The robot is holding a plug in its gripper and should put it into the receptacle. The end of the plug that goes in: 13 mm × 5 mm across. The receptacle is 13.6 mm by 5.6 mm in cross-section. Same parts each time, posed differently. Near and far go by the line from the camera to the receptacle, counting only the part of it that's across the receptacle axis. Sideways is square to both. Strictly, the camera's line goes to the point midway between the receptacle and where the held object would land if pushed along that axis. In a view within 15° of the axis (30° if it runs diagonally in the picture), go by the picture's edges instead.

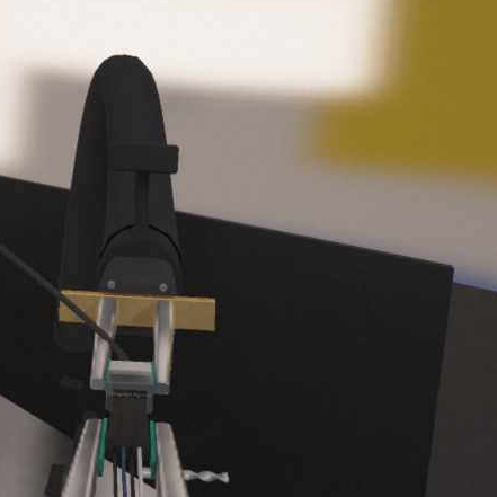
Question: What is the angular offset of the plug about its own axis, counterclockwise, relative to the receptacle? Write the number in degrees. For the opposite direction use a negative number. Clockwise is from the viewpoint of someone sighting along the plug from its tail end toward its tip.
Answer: 0
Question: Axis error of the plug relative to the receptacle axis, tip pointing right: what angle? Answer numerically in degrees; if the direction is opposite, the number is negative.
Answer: 0
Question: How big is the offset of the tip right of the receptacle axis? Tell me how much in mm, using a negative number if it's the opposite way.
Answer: 0.0
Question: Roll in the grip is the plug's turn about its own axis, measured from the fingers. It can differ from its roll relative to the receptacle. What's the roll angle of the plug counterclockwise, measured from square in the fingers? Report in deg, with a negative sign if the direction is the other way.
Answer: 0
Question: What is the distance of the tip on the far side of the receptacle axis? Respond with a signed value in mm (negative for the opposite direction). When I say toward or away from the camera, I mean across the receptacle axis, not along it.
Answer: 0.0

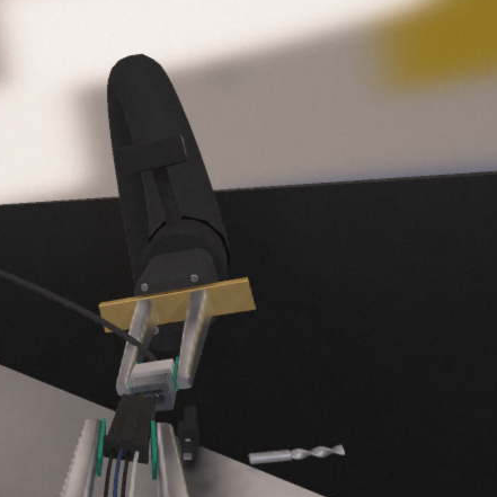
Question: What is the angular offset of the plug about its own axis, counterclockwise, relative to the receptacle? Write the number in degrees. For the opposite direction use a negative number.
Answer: -15
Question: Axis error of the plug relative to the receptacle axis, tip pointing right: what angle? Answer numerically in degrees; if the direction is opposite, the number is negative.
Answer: -3
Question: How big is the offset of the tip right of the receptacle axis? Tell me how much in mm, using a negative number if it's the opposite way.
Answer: -2.8
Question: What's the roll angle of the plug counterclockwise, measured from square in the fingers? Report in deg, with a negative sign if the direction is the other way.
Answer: 1
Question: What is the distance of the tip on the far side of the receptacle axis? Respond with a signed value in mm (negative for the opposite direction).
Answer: -2.8

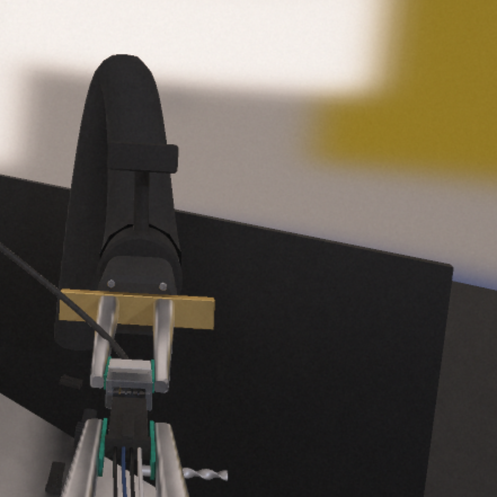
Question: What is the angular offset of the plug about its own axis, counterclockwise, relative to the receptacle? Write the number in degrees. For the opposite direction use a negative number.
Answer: 0
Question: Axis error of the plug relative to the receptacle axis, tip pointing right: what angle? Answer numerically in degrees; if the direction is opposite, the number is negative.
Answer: 0
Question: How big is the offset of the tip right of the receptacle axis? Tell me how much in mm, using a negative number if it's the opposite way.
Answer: 0.3
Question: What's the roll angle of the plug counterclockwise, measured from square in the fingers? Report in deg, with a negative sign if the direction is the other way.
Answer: 0
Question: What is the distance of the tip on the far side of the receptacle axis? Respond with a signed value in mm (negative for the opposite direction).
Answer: 0.0

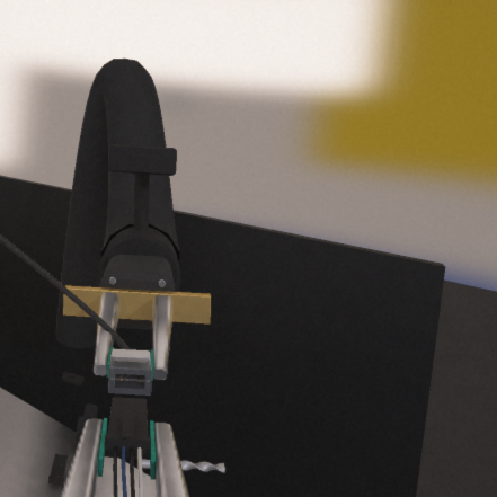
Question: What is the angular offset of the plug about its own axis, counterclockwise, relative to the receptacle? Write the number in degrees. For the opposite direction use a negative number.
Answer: 0
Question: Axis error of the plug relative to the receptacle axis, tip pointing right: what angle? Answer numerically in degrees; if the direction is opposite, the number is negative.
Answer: 0
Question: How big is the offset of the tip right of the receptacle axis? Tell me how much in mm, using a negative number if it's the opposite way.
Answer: 0.0
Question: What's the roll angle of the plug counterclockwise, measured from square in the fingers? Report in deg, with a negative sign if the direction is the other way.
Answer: 0
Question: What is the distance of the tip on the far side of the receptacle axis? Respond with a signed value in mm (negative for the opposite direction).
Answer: 0.0

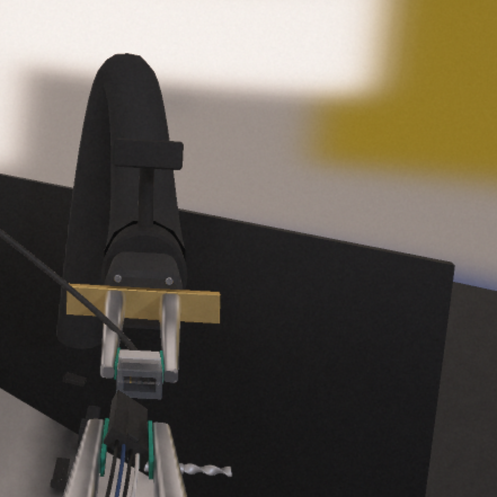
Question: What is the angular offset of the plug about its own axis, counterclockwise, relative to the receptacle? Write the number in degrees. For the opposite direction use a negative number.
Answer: -29
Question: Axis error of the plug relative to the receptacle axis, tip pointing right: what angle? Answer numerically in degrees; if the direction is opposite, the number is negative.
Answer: 0
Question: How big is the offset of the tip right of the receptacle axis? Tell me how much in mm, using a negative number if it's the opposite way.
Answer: -4.0
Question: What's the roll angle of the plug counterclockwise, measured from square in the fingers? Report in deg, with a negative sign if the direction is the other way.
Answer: -29
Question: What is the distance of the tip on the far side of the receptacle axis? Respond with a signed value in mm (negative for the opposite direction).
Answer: 3.5

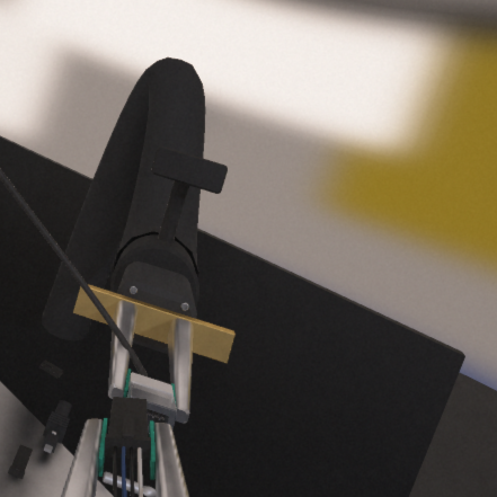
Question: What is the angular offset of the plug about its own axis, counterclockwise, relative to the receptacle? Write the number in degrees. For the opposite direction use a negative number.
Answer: 13
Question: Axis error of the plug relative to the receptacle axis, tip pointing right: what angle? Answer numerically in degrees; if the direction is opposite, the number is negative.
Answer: 0
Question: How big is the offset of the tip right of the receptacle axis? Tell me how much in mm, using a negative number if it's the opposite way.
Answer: -7.8
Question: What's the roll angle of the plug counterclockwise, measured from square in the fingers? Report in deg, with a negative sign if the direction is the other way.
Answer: -1
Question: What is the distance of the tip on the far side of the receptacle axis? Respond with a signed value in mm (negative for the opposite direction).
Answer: -4.9

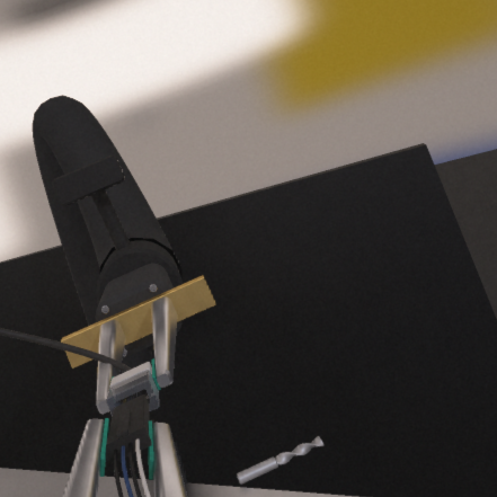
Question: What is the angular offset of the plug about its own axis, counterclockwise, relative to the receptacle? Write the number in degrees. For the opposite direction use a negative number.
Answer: 0
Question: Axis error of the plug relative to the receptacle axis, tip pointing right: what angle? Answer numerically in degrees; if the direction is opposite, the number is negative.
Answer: 0
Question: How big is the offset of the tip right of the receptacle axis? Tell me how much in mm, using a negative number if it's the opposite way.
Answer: -0.1
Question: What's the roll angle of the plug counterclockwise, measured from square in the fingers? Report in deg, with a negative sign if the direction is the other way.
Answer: 26
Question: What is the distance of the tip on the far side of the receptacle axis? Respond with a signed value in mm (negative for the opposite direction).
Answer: 0.1

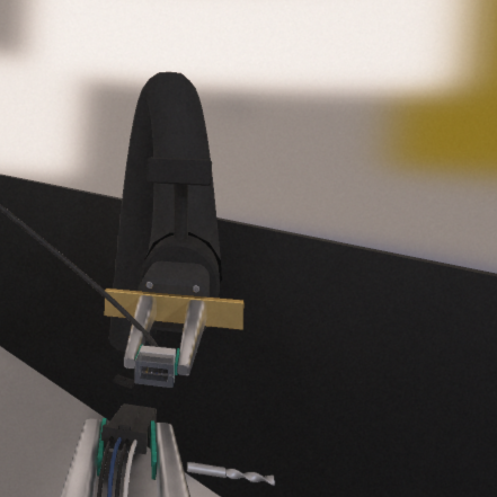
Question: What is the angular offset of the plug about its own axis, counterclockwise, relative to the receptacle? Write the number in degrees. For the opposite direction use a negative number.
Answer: 0
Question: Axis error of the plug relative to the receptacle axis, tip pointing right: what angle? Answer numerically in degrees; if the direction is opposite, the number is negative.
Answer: 5
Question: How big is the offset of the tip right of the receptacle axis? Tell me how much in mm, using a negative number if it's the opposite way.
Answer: -1.4
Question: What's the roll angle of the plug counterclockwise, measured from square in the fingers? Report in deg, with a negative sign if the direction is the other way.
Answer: -2
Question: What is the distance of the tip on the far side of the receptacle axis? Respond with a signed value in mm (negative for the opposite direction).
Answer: -0.5
